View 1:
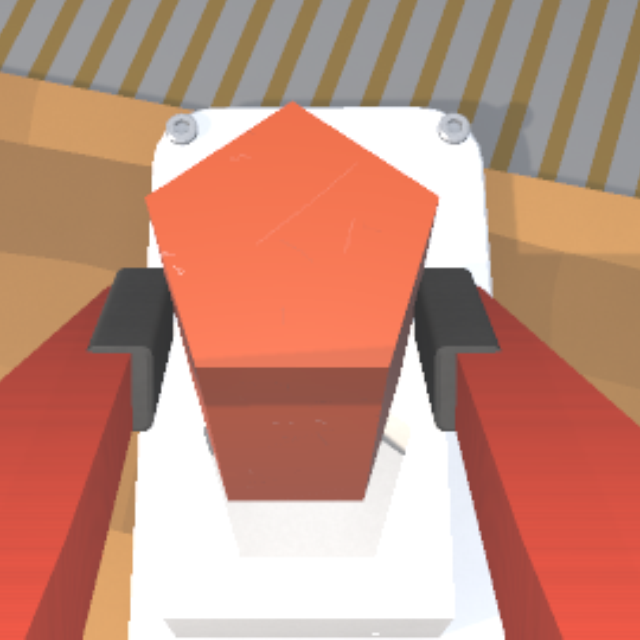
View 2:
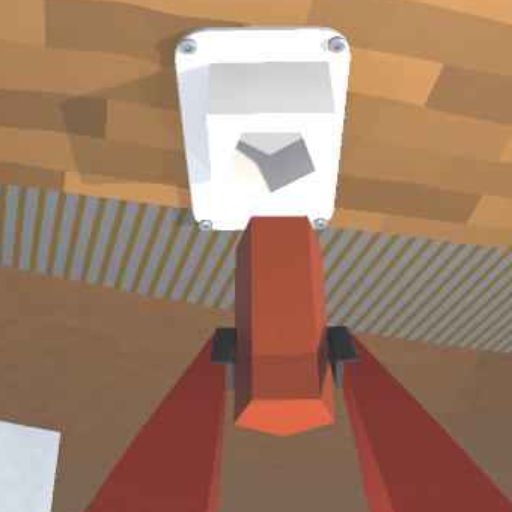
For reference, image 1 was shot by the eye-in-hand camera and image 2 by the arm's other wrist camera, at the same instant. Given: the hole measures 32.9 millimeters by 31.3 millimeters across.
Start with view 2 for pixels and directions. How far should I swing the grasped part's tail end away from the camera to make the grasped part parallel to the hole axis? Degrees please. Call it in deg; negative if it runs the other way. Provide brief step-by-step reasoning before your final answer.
If it were straight, the grasped part would be seen about 52° from end-on
It's seen about 52° from end-on
Its tail end leans 52 - 52 = 0°
Answer: 0
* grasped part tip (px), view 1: [295, 408]
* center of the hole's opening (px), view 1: [307, 462]
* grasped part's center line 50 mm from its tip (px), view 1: [293, 281]
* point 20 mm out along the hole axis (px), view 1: [307, 431]
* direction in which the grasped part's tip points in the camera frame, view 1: [0.01, 0.47, 0.88]
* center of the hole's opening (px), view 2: [270, 160]
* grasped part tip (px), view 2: [278, 239]
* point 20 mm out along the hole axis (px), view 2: [272, 203]
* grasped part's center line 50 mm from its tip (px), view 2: [283, 380]
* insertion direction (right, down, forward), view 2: [0.00, -0.75, 0.66]
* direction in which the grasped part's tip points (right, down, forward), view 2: [0.00, -0.75, 0.66]
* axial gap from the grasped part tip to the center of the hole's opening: 36.1 mm
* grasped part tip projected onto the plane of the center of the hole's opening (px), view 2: [275, 159]
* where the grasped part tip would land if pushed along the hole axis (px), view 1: [296, 467]
